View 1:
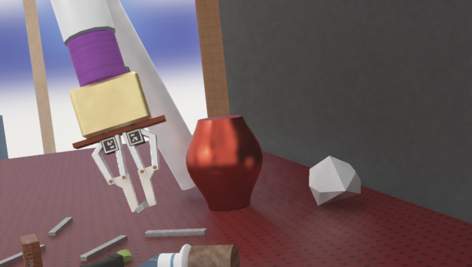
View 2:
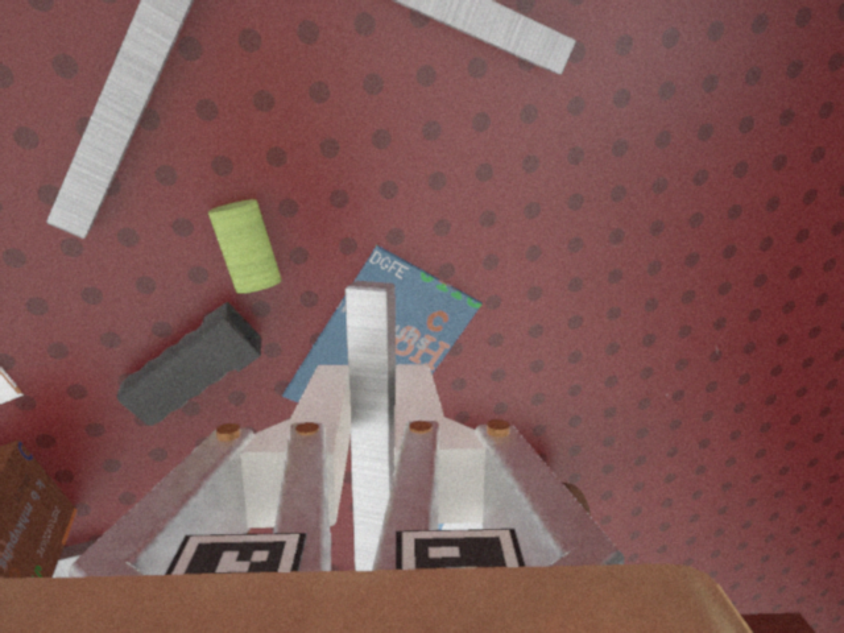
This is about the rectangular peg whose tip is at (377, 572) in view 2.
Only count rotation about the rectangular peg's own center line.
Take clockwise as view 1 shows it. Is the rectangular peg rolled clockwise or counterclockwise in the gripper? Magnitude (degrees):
18° counterclockwise
